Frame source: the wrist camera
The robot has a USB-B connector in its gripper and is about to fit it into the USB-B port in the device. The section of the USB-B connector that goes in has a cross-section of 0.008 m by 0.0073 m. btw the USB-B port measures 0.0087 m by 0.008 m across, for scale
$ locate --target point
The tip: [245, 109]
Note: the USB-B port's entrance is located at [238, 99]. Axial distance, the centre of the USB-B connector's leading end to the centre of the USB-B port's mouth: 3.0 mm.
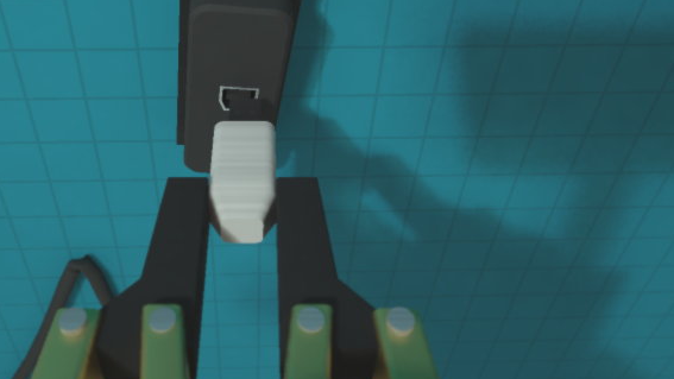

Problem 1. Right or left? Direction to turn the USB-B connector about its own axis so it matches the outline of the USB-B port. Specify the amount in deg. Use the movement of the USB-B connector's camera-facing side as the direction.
Right, 6.4°

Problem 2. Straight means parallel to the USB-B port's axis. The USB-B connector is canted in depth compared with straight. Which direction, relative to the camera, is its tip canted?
Away from the camera

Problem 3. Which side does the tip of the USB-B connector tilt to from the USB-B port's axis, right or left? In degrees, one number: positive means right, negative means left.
0.9
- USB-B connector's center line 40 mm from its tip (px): [242, 226]
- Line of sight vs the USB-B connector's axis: 38.8°
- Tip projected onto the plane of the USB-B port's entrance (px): [245, 100]
